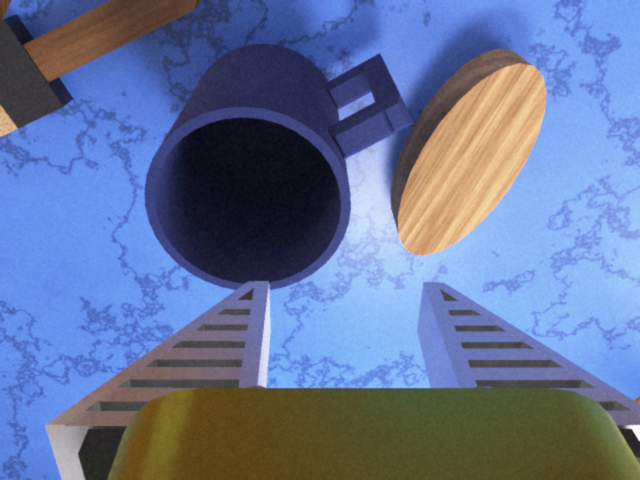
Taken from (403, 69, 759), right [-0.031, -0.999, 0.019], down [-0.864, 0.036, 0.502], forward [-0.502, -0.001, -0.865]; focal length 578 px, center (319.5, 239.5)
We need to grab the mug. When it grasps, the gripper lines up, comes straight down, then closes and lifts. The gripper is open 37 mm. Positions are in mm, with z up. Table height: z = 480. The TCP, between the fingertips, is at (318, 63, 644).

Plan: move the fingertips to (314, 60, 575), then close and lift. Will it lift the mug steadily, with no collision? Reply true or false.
true

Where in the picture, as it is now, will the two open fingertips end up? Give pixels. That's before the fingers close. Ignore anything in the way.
(291, 195) and (395, 196)

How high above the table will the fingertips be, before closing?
95 mm
